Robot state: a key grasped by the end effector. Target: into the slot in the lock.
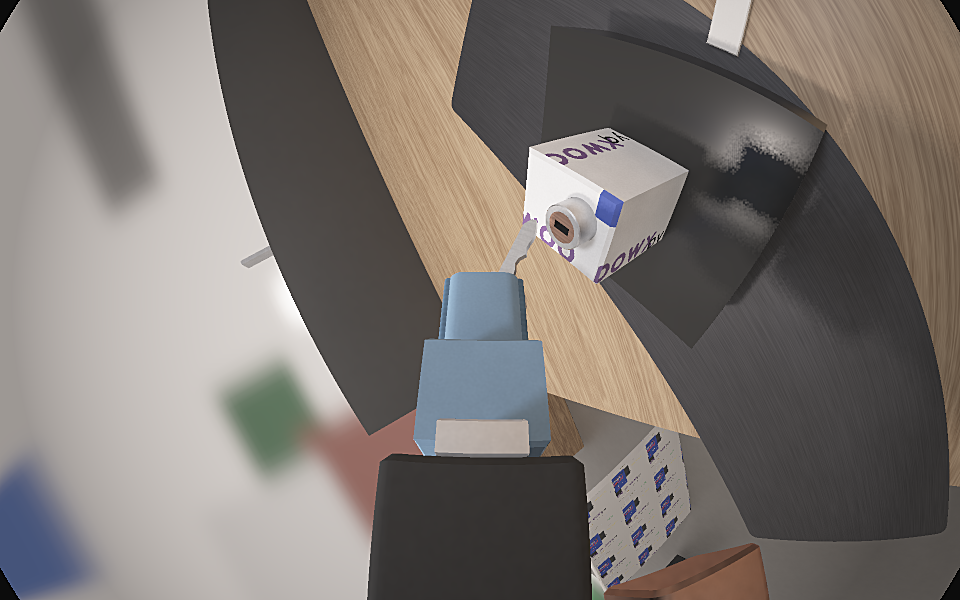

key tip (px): (534, 221)
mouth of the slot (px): (561, 227)
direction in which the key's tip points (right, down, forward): [0.46, -0.87, 0.17]
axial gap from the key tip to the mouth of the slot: 2.9 mm
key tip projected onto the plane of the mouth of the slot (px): (540, 218)

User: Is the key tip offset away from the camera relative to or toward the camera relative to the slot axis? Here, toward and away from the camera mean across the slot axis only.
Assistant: away

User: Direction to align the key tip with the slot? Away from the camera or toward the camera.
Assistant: toward

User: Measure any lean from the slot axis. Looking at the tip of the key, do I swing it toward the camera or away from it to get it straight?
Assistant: Away

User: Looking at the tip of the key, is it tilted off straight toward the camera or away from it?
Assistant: Toward

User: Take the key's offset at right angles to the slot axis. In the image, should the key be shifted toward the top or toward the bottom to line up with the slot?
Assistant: Toward the bottom

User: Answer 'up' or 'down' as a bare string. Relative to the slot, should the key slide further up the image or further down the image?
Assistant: down

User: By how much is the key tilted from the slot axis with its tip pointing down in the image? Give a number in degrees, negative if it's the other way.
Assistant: -33.9
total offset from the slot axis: 10.7 mm
